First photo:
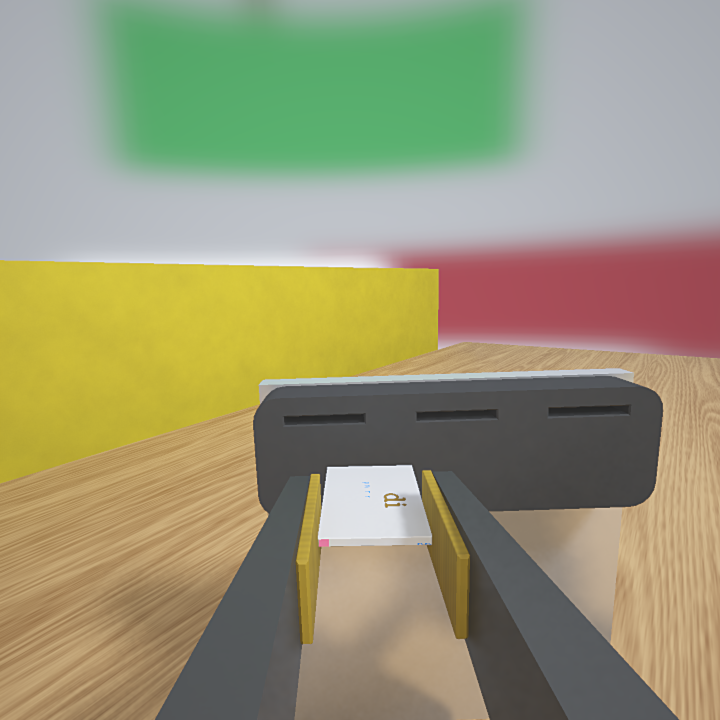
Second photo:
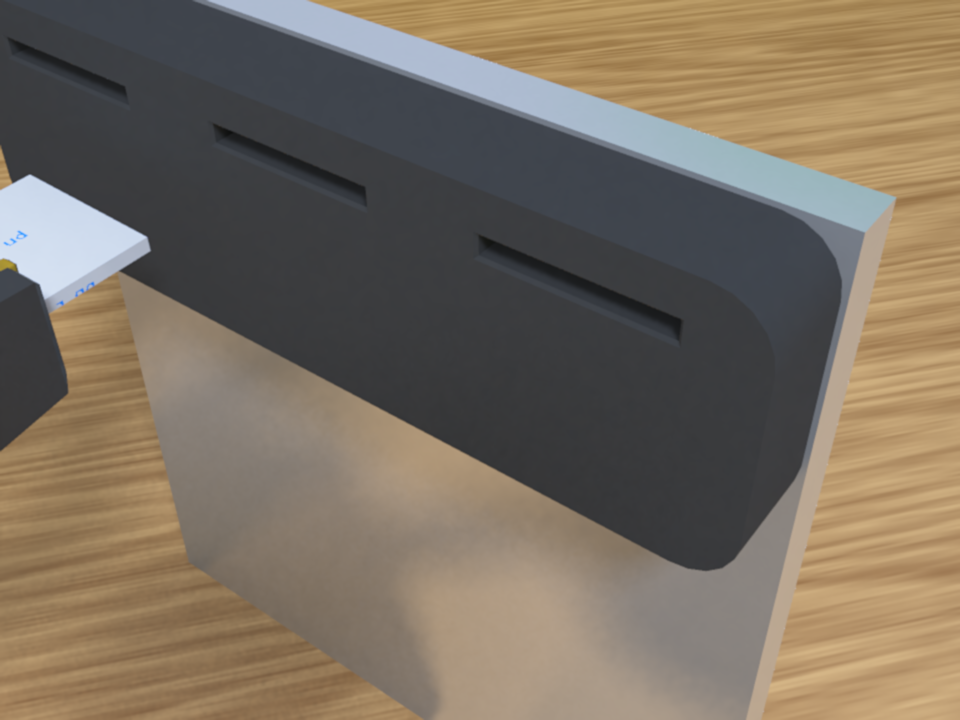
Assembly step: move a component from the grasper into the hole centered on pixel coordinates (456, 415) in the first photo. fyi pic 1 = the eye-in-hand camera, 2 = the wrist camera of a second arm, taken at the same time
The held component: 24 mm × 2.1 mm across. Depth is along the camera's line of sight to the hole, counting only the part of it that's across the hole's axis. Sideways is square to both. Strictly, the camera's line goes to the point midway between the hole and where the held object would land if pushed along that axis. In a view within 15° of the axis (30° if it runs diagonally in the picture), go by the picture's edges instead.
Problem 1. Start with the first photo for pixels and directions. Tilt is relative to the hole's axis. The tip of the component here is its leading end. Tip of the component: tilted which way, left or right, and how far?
2° to the right
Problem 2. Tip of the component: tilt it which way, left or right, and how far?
2° to the left
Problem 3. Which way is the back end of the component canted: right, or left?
It's canted left.
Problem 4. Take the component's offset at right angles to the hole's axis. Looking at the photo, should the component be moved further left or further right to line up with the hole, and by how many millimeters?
Further right, 30.0 mm
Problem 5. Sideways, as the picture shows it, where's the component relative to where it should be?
Too far left
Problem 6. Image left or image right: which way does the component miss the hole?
Image left
